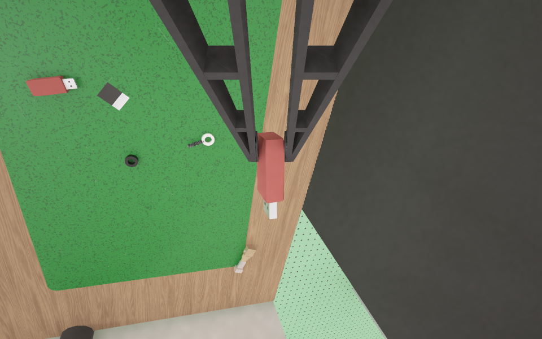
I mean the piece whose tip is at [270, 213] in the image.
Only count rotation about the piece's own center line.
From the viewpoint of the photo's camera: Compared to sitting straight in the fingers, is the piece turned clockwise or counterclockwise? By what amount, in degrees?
18° counterclockwise

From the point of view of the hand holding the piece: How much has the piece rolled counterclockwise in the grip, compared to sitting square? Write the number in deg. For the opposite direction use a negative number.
+18

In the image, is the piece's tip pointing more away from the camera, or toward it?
Away
